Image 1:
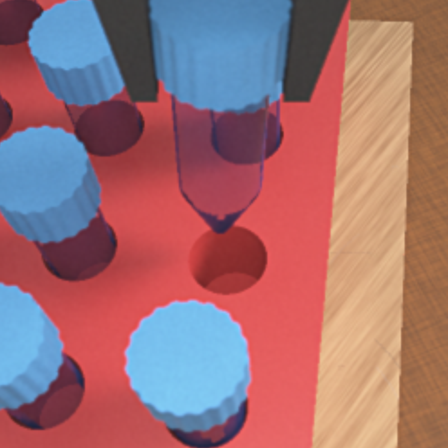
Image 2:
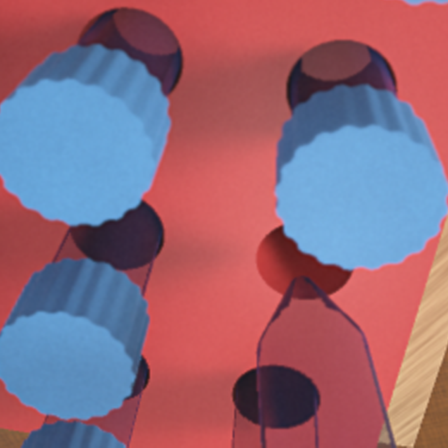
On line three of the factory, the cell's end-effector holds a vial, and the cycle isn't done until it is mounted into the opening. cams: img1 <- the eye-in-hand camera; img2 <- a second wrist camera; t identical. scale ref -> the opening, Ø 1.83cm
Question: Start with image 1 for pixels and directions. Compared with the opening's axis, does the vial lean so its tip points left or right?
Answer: Left
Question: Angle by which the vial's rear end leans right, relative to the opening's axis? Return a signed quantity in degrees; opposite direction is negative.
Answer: 5
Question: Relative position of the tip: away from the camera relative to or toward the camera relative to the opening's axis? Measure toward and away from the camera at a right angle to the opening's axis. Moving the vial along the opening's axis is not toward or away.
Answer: Away
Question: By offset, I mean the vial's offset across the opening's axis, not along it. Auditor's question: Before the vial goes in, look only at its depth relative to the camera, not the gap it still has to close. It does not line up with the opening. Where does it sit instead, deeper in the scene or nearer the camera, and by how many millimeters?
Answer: Deeper in the scene, 3 mm
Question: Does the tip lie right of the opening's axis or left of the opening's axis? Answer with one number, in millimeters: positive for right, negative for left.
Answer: -1
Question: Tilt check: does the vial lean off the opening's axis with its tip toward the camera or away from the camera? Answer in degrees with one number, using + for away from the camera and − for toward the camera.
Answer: -4
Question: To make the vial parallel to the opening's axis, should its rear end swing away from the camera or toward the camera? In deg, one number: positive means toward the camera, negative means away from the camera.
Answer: 4
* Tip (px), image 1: (220, 226)
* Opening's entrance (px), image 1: (227, 259)
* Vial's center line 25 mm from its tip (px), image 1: (220, 144)
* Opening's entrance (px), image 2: (304, 261)
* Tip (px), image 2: (301, 286)
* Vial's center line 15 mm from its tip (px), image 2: (312, 354)
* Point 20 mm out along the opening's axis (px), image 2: (308, 350)
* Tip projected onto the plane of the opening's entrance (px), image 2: (300, 248)
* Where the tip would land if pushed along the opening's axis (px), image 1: (223, 248)
